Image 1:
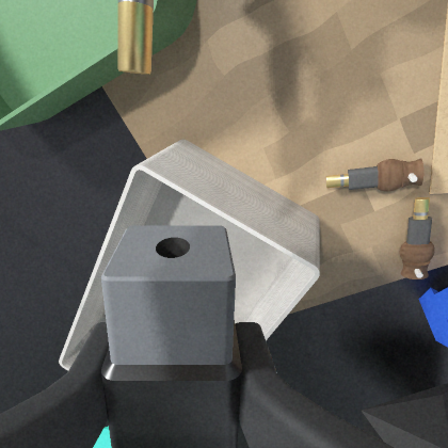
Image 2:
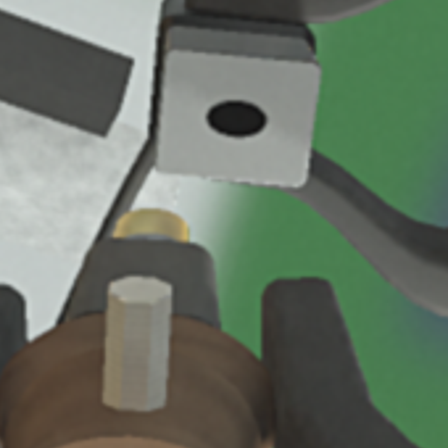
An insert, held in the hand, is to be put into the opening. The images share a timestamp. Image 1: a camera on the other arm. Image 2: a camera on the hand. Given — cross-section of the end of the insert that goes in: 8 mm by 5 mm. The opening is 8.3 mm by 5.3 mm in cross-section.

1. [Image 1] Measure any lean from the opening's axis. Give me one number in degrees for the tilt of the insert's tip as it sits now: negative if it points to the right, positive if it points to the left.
+5.0°
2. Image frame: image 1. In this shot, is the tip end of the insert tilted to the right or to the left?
It's tilted to the left.
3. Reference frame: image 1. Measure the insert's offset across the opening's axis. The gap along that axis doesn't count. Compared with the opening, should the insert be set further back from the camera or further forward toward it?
Further forward
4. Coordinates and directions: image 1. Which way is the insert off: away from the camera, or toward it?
away
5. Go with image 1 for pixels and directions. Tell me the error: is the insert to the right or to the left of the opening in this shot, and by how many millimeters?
To the left, 4.6 millimeters
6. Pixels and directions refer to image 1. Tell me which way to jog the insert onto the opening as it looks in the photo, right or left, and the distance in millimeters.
Right, 4.6 millimeters
